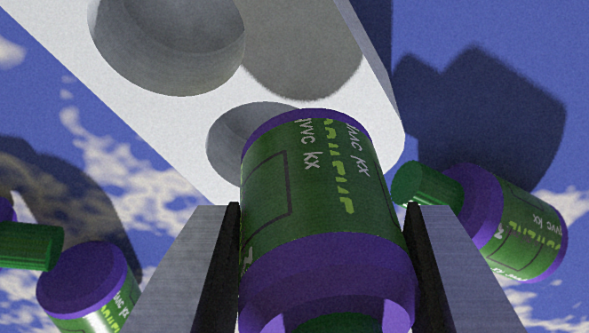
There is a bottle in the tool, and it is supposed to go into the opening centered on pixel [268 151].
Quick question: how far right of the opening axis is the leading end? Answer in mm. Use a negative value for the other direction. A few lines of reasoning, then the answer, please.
Leading end at (307, 152), opening at (268, 151)
Gap along the axis ≈ 7.7 mm
Pushed straight in, it lands at (306, 121)
Its miss has a component of 36.9 px right
Scale that way ≈ 5.72 px/mm
Offset = 36.9 / 5.72 = 6.5 mm
Answer: 6.5
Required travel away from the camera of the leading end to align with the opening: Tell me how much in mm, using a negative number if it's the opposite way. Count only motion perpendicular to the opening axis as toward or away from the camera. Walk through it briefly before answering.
Leading end at (307, 152), opening at (268, 151)
Gap along the axis ≈ 7.7 mm
Pushed straight in, it lands at (306, 121)
Its miss has a component of 31.5 px closer to the camera
Scale that way ≈ 4.33 px/mm
Offset = 31.5 / 4.33 = 7.3 mm
Answer: 7.3
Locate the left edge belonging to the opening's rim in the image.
(205, 149)
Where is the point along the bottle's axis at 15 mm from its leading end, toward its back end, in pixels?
(318, 229)
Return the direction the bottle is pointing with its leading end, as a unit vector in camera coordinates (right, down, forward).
[-0.13, -0.62, 0.77]
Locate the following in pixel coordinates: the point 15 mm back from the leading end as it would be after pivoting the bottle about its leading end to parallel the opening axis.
(308, 229)
